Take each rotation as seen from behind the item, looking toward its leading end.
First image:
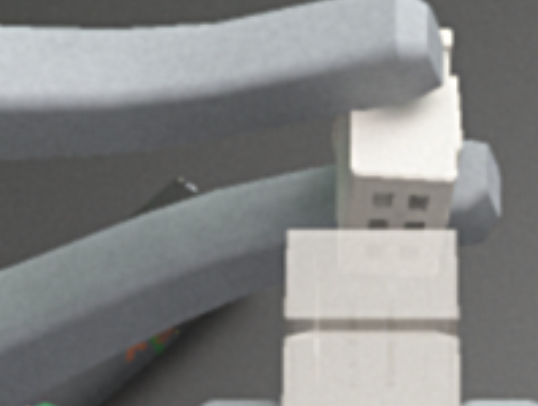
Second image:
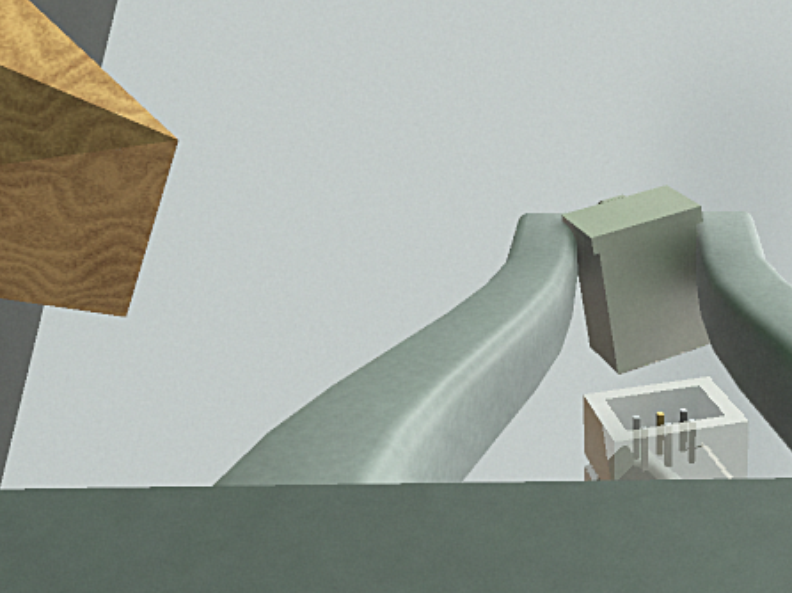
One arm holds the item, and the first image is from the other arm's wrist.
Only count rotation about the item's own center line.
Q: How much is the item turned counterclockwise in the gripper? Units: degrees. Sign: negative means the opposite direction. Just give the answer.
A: +24

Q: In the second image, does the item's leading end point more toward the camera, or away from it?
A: Away
